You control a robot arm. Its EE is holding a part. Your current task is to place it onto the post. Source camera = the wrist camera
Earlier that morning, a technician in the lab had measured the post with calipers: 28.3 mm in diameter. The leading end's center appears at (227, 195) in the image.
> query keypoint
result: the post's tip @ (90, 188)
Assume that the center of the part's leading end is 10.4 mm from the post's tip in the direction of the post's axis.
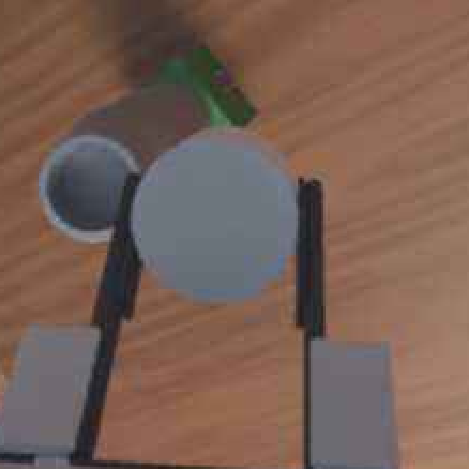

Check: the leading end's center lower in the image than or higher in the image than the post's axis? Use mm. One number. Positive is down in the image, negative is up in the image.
-1.5
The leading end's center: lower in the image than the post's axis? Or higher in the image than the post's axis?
higher
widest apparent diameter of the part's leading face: 139 px
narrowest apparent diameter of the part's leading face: 136 px
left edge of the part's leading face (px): (158, 194)
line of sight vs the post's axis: 22°
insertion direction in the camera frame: [0.07, -0.08, 0.99]
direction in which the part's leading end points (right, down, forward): [0.07, -0.01, 1.00]
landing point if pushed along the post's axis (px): (231, 185)
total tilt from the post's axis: 4°
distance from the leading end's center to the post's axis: 36.3 mm
